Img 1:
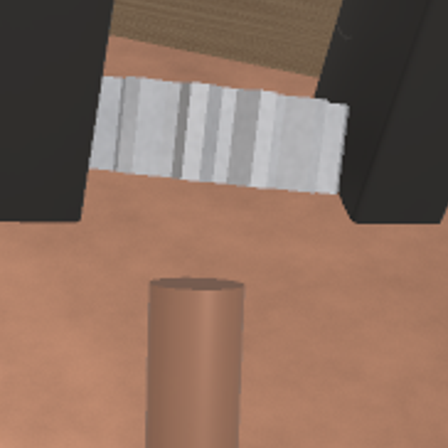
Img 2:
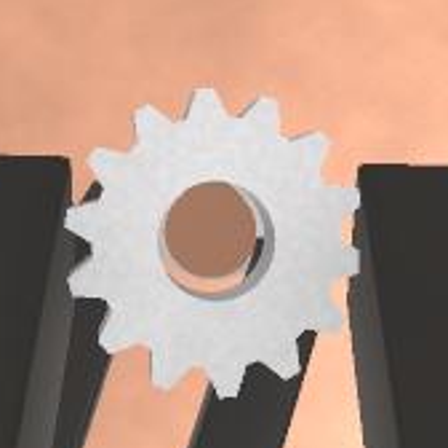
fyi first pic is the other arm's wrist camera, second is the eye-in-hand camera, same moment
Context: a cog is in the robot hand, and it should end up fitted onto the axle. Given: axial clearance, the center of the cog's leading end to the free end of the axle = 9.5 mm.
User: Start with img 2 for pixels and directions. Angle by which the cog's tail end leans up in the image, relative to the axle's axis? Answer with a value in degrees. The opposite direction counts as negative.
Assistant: 0
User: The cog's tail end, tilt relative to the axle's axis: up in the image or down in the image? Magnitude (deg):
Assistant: 0°
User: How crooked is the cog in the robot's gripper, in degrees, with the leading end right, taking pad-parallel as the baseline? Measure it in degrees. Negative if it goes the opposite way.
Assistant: -5
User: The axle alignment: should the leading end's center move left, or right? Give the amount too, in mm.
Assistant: right, 0.1 mm
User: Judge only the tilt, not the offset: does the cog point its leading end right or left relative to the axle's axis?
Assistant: left
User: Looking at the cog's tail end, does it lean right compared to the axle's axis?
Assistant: yes
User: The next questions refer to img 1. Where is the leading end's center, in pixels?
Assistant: (198, 178)
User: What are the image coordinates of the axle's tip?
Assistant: (196, 283)
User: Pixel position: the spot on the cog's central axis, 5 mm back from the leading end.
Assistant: (204, 121)
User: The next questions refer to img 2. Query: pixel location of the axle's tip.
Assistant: (210, 231)
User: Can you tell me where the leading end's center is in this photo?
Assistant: (209, 235)
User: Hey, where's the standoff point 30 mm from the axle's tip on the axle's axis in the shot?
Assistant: (209, 253)
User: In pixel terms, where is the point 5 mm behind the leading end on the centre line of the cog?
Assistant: (213, 239)
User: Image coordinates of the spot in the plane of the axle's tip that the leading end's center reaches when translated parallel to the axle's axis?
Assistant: (209, 230)
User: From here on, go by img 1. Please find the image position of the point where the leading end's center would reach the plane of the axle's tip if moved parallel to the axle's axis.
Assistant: (195, 283)
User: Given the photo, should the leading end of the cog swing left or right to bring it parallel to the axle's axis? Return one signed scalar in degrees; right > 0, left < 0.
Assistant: 5
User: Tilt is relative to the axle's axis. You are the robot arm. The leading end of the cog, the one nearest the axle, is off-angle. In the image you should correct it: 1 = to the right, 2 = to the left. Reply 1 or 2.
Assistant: 1
